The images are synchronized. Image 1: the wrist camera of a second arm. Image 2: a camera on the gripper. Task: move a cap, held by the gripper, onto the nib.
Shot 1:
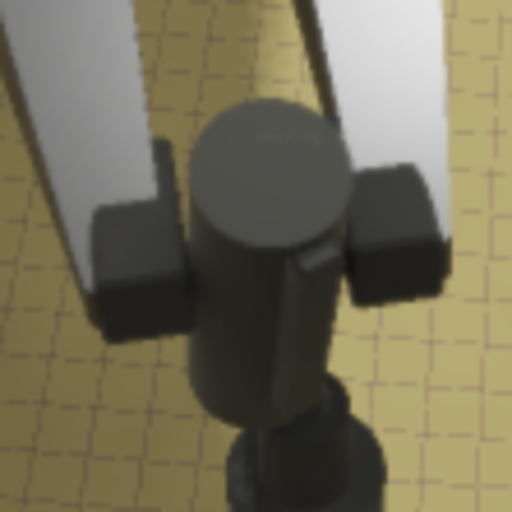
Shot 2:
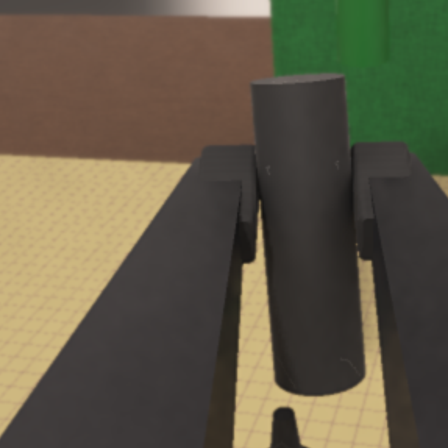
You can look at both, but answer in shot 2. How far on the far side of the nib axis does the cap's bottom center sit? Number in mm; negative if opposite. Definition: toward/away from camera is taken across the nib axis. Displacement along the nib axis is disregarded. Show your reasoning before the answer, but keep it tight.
Shot 2: bottom at (320, 376), nib at (283, 413)
Shot 1: bottom at (254, 367), nib at (304, 357)
Let g be the gap along the axis, d the offset away from shot 2's camera, and s the offset to the right in shot 2
s ≈ 5.4 mm
In shot 2 it looks 4.4 mm out along the axis: 0.79 g + 0.61 d - 0.02 s = 4.4
In shot 1 it looks -0.9 mm out along the axis: 0.54 g - 0.83 d - 0.15 s = -0.9
Solving: g = 3.7 mm, d = 2.5 mm
=> 2.5
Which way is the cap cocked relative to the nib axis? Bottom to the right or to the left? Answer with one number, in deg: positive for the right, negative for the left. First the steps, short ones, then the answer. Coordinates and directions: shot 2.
Bottom at (320, 376)
30 mm back along its center line: (304, 166)
If it were straight, that would be at (310, 178)
The difference has a component of 5.0 px to the left
At about 7.51 px/mm, that's 5.0 / 7.51 = 0.7 mm
Its top leans asin(0.7 / 30) = 1° that way, so its bottom points to the right
=> 1
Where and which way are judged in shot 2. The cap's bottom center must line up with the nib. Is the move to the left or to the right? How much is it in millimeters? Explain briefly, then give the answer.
Bottom at (320, 376), nib at (283, 413)
Gap along the axis ≈ 3.7 mm
Pushed straight on, it lands at (321, 399)
Its miss has a component of 38.6 px to the right
Scale that way ≈ 7.16 px/mm
Offset = 38.6 / 7.16 = 5.4 mm
=> left, 5.4 mm
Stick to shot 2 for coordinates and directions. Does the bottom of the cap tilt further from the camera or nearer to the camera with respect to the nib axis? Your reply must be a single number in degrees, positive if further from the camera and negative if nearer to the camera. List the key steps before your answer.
Bottom at (320, 376)
30 mm back along its center line: (304, 166)
If it were straight, that would be at (310, 178)
The difference has a component of 17.6 px further from the camera
At about 2.9 px/mm, that's 17.6 / 2.9 = 6.1 mm
Its top leans asin(6.1 / 30) = 12° that way, so its bottom points nearer to the camera
=> -12
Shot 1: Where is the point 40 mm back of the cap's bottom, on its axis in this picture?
(270, 182)
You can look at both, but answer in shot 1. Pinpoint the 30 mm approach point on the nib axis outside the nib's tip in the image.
(303, 169)
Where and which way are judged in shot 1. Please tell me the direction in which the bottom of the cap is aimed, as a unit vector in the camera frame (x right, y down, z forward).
[-0.06, 0.44, 0.90]
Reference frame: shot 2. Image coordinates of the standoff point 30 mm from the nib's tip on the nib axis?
(270, 215)
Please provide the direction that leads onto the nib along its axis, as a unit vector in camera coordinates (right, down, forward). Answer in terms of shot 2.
[0.04, 0.95, 0.30]
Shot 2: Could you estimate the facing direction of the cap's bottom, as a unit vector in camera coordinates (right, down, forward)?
[0.07, 0.99, 0.10]
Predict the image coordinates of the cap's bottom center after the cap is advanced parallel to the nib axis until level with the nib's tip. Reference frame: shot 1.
(255, 388)
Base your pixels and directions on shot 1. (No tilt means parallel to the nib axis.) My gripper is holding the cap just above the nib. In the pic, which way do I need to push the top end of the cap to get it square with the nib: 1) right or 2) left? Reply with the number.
2
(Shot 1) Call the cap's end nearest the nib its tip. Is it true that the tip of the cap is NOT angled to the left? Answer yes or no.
no
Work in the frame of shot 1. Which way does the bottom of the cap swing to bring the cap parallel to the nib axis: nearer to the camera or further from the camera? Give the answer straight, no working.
nearer
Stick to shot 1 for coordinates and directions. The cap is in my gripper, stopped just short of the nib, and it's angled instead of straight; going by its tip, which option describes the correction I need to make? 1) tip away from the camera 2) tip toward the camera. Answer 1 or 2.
2
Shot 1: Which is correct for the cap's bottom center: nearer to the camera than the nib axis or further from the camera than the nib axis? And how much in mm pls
nearer, 3.4 mm
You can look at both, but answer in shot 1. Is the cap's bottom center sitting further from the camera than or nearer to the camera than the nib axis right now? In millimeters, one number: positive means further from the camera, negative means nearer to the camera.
-3.4
